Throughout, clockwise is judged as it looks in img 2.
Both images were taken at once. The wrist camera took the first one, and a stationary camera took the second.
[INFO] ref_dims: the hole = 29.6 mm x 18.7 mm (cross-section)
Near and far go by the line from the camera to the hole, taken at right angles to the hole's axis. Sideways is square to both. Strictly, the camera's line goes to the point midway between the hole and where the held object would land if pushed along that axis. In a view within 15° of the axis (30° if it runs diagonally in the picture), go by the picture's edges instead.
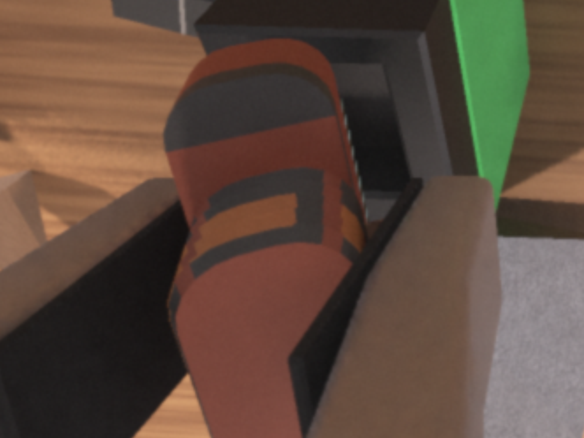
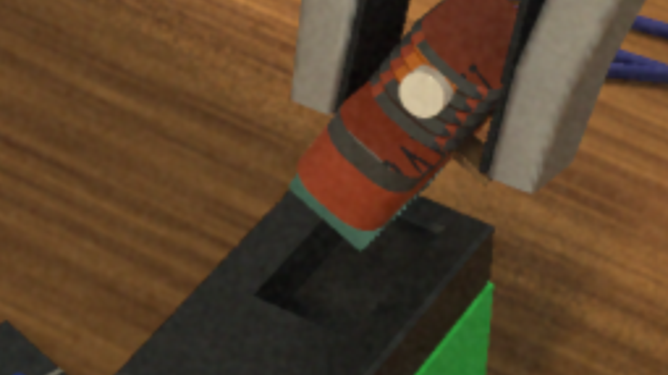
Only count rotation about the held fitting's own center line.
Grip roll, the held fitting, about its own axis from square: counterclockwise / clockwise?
counterclockwise
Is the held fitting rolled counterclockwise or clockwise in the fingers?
counterclockwise
